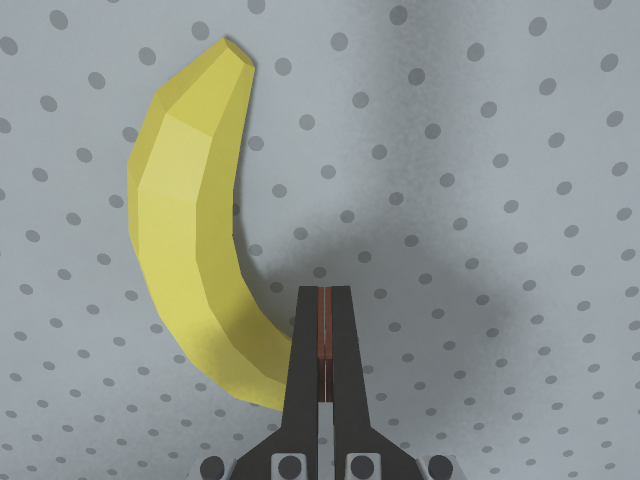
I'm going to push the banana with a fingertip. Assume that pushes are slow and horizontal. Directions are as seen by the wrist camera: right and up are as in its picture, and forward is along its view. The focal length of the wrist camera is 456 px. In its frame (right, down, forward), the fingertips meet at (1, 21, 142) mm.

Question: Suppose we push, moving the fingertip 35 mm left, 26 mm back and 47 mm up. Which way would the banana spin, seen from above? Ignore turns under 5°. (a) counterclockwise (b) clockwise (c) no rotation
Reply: a

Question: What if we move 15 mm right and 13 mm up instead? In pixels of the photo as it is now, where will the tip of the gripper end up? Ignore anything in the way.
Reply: (372, 265)
